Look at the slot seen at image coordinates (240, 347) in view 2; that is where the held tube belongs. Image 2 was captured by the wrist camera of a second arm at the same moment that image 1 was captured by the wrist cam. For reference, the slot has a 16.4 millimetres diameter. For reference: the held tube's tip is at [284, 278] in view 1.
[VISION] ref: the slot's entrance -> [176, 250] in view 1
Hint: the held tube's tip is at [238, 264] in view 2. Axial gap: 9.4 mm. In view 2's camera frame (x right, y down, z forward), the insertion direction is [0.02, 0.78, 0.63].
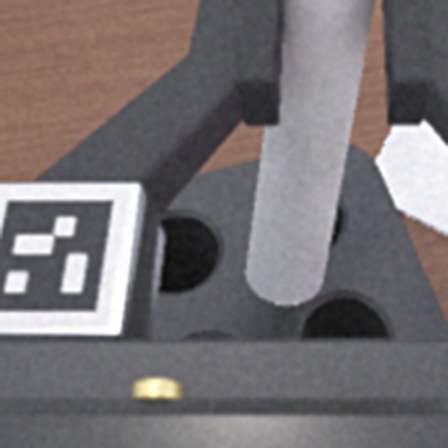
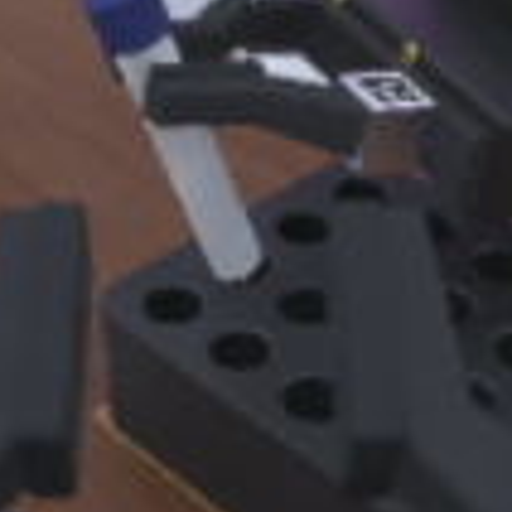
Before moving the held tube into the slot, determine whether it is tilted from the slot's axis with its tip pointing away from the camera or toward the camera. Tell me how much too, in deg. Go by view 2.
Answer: away, 3°

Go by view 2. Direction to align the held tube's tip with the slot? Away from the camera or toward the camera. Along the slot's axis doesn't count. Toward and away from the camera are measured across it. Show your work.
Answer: View 2: tip at [238, 264], slot at [240, 347]
View 1: tip at [284, 278], slot at [176, 250]
Let g be the gap along the axis, d the offset away from view 2's camera, and s the offset to the right in view 2
s ≈ -0.3 mm
In view 2 it looks 22.4 mm out along the axis: 0.76 g + 0.65 d = 22.4
In view 1 it looks -8.7 mm out along the axis: 0.48 g - 0.57 d - 0.66 s = -8.7
Solving: g = 9.4 mm, d = 23.5 mm
Answer: toward
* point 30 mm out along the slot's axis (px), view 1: [163, 163]
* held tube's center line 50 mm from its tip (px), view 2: [172, 114]
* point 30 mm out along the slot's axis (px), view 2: [239, 253]
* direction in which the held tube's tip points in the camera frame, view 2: [0.34, 0.71, 0.62]
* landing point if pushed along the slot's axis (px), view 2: [238, 291]
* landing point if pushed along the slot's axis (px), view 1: [283, 301]

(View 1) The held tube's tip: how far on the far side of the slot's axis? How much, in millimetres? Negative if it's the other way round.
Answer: -12.9

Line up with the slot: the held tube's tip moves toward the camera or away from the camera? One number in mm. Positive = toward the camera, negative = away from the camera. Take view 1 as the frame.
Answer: -12.9
